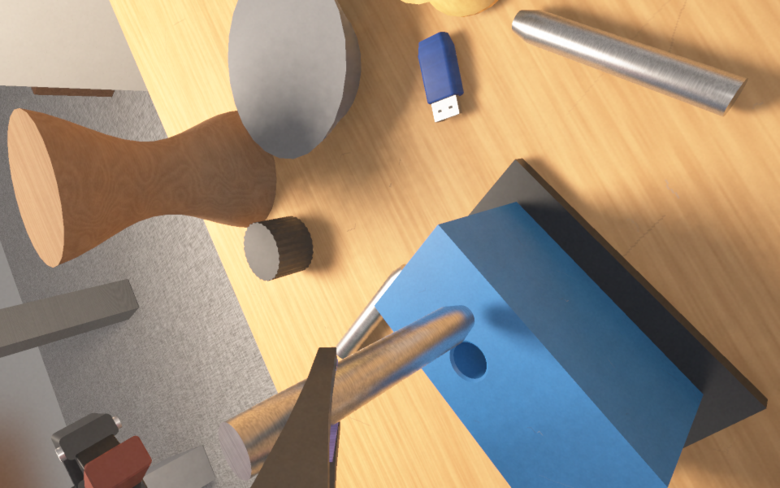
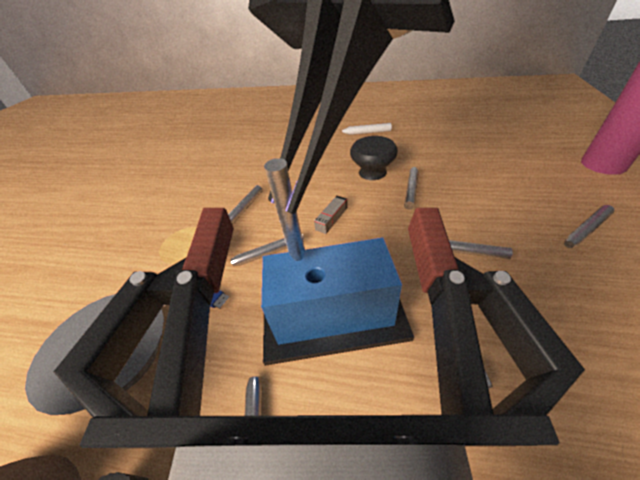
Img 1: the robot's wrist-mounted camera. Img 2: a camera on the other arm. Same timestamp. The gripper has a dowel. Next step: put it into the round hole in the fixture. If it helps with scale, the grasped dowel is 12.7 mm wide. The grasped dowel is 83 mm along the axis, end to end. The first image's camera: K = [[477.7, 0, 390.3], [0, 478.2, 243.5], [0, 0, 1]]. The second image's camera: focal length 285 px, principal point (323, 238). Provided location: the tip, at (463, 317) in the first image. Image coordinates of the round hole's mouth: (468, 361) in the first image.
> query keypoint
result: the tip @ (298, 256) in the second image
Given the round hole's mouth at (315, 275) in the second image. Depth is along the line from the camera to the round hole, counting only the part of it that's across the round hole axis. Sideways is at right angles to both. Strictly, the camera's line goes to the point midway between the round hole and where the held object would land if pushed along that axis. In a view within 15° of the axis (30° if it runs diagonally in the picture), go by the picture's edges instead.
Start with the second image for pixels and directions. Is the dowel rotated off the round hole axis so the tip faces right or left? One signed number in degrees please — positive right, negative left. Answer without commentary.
1
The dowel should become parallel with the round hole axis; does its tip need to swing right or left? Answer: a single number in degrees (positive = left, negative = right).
1
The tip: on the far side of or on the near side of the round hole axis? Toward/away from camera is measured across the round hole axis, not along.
Far side
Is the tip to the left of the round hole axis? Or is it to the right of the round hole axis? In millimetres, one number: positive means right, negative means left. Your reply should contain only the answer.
-10
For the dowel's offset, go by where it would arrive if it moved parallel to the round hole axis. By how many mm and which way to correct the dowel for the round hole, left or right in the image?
10 mm right
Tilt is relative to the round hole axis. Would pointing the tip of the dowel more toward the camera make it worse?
No
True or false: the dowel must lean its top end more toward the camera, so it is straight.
False
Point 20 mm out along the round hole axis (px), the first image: (435, 385)
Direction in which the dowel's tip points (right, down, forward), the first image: [0.68, -0.22, 0.70]
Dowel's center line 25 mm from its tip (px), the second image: (292, 234)
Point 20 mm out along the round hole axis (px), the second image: (312, 257)
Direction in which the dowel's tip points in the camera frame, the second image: [0.09, 0.66, 0.74]
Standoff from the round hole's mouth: 6 mm
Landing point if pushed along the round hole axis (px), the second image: (299, 261)
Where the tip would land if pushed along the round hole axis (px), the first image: (473, 311)
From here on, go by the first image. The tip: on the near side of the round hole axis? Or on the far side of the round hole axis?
Near side
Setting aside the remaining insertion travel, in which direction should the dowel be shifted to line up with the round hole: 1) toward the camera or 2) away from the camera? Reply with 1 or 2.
2
